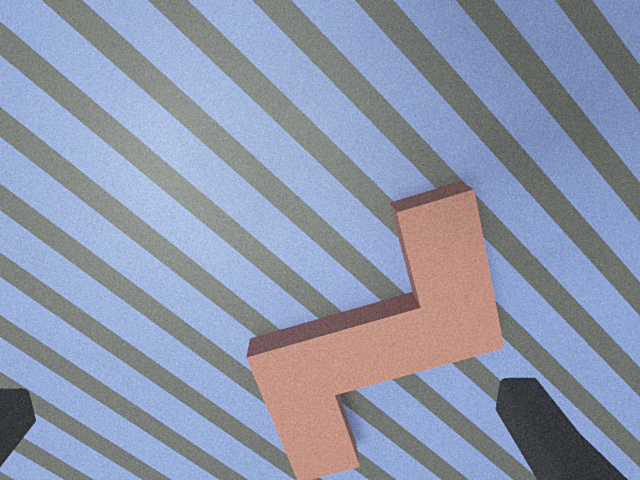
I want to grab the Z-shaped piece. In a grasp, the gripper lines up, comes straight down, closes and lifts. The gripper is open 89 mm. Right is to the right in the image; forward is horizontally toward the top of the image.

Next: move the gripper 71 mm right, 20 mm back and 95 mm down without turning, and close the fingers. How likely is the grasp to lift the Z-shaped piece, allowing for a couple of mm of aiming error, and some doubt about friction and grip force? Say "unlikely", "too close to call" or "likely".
likely

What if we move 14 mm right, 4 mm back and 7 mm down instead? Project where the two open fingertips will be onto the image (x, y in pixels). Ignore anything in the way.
(124, 396) and (542, 387)
